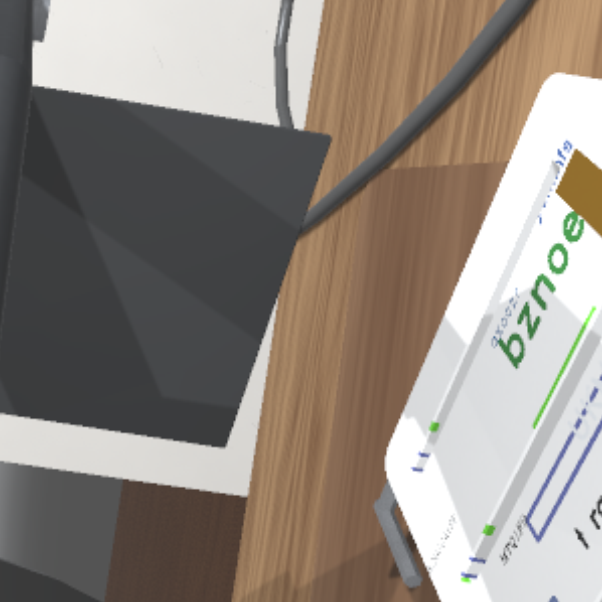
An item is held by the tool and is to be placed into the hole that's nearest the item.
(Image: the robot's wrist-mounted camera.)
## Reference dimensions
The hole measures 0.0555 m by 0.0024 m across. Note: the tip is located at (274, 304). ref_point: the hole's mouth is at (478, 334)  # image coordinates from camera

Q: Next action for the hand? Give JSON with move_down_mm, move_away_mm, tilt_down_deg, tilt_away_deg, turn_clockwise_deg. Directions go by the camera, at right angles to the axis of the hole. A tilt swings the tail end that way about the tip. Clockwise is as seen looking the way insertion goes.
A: {"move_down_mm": -0.2, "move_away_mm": 0.0, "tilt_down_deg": 1, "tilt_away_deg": 0, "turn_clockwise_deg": 0}
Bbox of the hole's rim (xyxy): [411, 160, 558, 482]
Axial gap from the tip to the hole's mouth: 30 mm
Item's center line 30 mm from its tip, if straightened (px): (67, 273)
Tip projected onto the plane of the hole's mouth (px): (478, 335)
